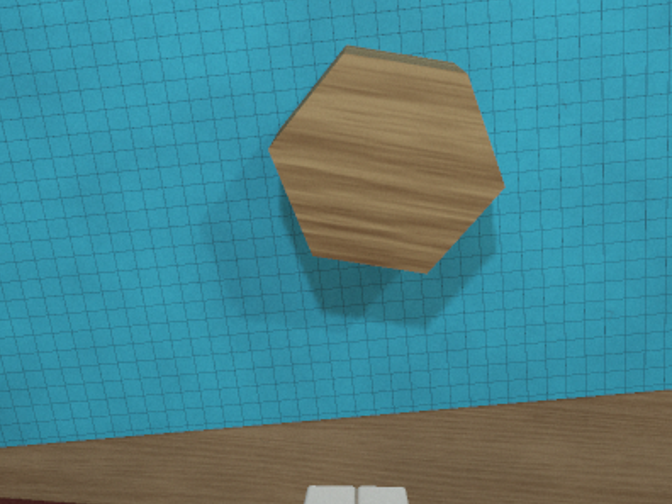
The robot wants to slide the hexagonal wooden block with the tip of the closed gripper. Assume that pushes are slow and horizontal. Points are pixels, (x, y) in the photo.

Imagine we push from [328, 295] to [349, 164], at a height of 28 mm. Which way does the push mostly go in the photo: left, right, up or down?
up

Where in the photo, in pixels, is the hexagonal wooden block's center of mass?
[385, 156]

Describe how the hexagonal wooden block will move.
It slides, and turns clockwise by about 15° (seen from above).
